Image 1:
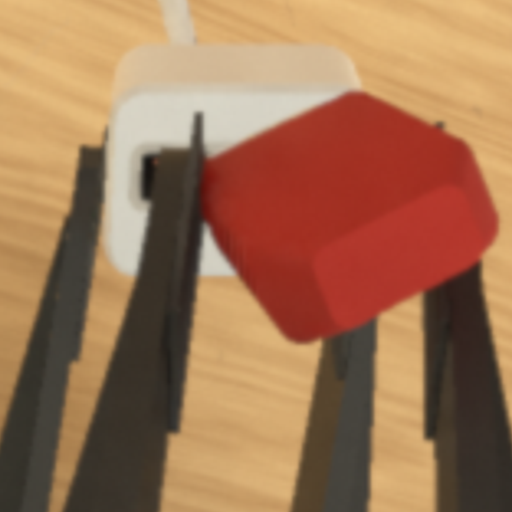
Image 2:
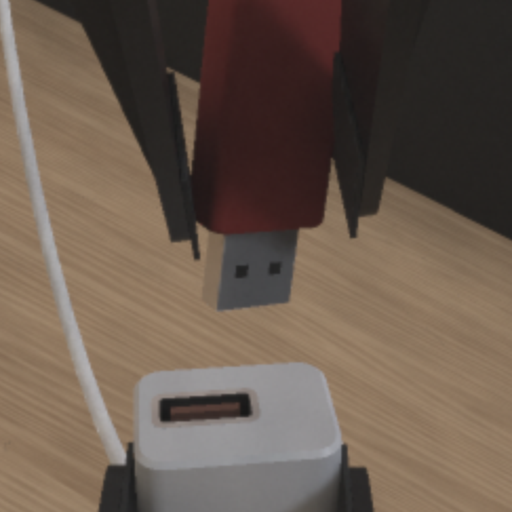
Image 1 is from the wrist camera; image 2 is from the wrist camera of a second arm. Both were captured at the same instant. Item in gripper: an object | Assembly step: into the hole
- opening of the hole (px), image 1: (201, 176)
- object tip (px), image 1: (270, 150)
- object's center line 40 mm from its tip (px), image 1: (372, 233)
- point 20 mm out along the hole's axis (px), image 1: (203, 253)
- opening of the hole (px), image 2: (205, 407)
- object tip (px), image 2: (245, 302)
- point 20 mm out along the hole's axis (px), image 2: (202, 285)
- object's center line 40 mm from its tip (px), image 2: (280, 16)
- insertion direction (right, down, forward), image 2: [-0.01, 0.90, 0.44]
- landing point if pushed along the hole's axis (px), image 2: (245, 373)
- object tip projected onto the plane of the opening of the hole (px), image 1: (263, 110)
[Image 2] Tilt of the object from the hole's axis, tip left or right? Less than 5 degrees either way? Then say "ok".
left
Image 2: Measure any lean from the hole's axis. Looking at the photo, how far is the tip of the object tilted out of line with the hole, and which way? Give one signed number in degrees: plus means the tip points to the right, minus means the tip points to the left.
-7°
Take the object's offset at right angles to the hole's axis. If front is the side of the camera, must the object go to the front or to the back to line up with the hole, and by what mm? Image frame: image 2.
To the front, 7.5 mm.
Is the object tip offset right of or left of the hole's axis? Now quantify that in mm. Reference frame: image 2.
right, 5.7 mm
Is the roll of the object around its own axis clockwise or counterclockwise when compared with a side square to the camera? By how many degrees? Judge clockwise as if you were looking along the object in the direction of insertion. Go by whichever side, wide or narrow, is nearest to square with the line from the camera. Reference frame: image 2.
counterclockwise, 32 degrees
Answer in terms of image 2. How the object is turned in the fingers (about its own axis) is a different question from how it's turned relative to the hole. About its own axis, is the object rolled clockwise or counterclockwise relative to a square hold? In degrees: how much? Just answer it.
counterclockwise, 25 degrees
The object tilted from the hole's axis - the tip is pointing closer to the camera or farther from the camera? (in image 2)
closer
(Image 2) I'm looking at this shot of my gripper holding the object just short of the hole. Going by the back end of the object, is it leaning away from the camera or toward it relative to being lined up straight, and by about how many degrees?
Away from the camera, 11°
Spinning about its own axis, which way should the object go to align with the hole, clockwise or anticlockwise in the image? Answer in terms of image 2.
It should go clockwise.
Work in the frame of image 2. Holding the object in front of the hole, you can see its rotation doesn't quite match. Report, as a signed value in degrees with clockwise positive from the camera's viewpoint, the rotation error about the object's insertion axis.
-23 degrees
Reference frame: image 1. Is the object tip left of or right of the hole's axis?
right
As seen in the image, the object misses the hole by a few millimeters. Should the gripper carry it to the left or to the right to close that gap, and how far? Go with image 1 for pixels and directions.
To the left, 7.2 mm
